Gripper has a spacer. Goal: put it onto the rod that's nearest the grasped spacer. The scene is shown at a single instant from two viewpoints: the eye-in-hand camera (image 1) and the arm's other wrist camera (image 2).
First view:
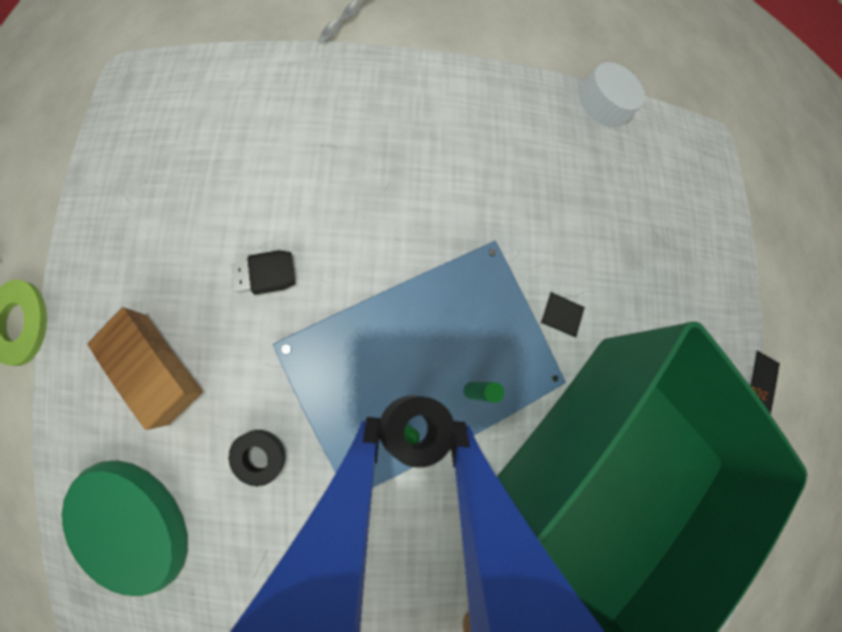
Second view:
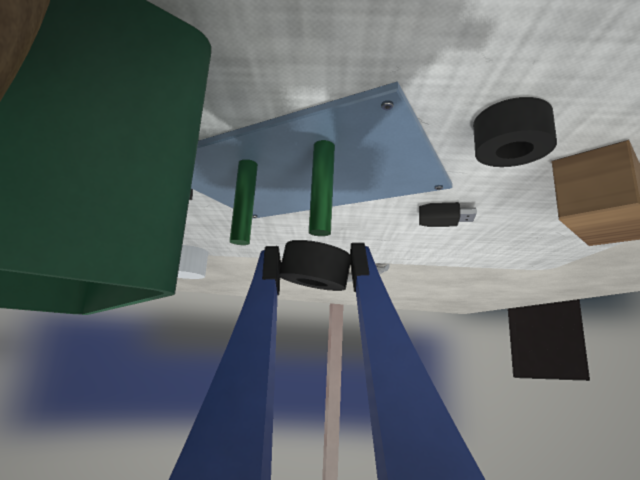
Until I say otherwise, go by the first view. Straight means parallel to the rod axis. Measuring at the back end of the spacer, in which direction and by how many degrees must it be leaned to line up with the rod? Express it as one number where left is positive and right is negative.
+8°

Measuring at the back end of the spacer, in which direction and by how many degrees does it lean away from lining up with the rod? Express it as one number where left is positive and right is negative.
-8°

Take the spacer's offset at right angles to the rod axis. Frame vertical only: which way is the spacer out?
Toward the top

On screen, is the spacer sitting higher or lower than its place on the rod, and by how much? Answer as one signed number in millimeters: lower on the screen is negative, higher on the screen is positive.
+4.3 mm
